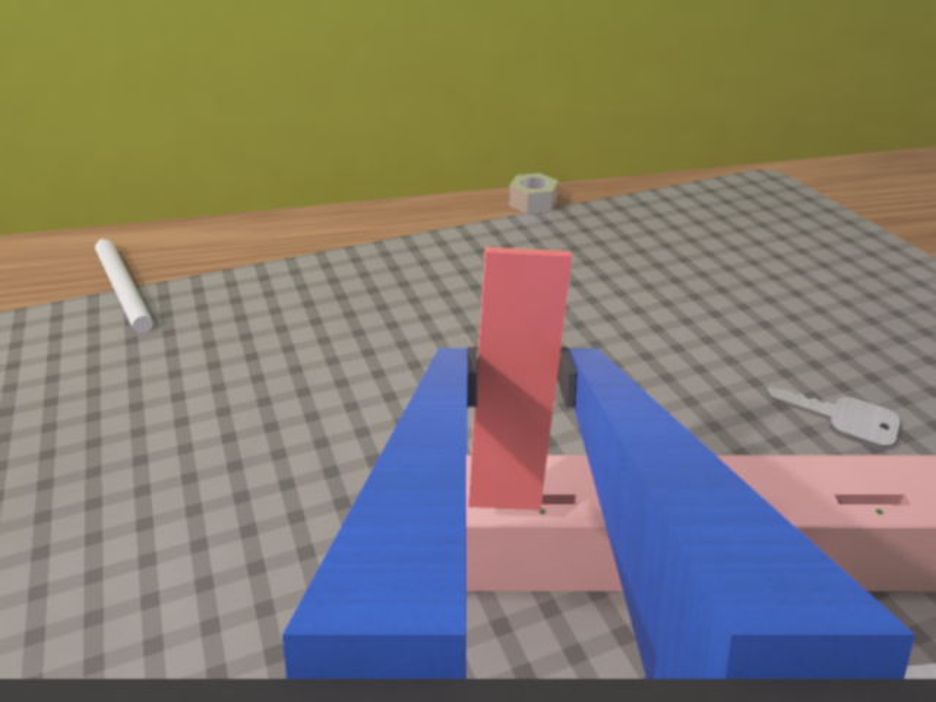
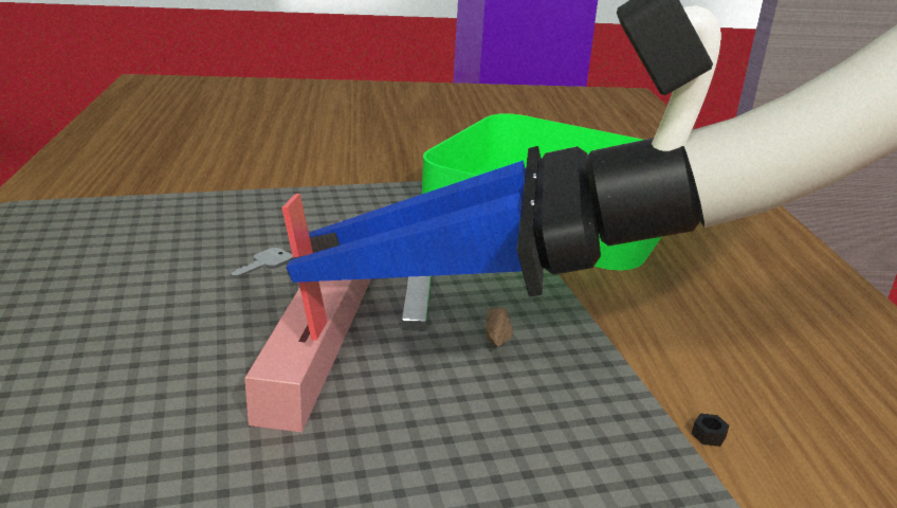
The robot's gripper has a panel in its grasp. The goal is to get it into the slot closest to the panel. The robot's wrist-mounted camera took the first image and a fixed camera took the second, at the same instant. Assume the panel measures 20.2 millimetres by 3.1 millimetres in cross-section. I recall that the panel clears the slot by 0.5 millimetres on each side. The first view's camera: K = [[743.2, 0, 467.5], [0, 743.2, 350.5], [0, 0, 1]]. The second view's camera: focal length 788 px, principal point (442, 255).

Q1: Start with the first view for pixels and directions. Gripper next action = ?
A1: Tilt the panel's top 11° to the near side, pivoting on its tip. Shift the panel 10.4 mm right and 11.8 mm to the far side. Then guide it straight in.
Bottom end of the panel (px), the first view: (504, 505)
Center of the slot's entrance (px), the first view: (540, 499)
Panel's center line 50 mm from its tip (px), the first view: (519, 345)
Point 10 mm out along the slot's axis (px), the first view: (542, 476)
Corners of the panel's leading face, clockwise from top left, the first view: (468, 500), (539, 503), (540, 510), (468, 507)
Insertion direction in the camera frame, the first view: [0.00, 0.80, 0.60]
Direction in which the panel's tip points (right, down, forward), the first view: [-0.05, 0.90, 0.44]
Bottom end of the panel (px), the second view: (319, 331)
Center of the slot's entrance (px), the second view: (307, 331)
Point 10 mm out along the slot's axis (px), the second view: (306, 316)
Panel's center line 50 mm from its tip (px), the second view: (301, 245)
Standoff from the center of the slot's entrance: 9.2 mm
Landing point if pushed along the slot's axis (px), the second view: (320, 345)
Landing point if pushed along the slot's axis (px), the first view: (503, 527)
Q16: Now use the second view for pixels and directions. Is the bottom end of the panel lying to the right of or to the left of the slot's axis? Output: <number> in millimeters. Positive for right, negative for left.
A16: 6.7
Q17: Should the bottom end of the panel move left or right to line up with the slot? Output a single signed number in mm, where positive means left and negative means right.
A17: 6.7
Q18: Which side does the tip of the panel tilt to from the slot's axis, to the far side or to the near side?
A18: Near side
